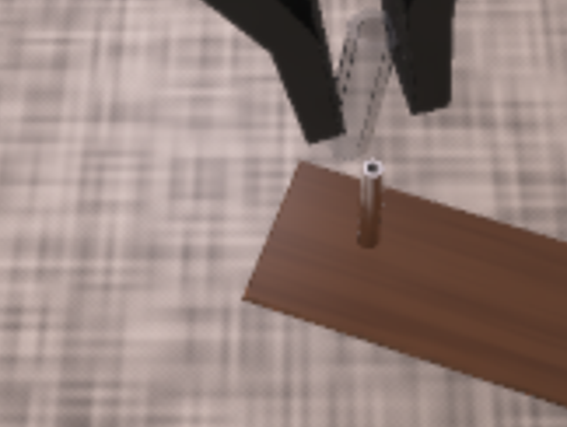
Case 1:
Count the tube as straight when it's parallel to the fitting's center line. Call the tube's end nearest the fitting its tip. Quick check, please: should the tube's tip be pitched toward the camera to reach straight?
No
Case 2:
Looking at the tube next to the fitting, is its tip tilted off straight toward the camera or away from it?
Its tip is tilted off toward the camera.
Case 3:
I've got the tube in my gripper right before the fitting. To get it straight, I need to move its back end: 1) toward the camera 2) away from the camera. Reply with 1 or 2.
1
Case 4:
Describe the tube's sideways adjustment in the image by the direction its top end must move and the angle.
Left, 7°
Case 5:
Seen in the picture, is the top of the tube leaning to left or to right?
right
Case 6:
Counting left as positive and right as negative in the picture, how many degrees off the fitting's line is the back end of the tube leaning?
-7°
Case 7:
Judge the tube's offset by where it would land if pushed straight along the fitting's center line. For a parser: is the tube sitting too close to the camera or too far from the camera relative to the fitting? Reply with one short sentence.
It is too close to the camera.
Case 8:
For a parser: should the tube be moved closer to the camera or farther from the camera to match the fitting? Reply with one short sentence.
It should be moved farther from the camera.
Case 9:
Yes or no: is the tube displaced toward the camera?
Yes
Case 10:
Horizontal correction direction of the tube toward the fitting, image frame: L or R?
R
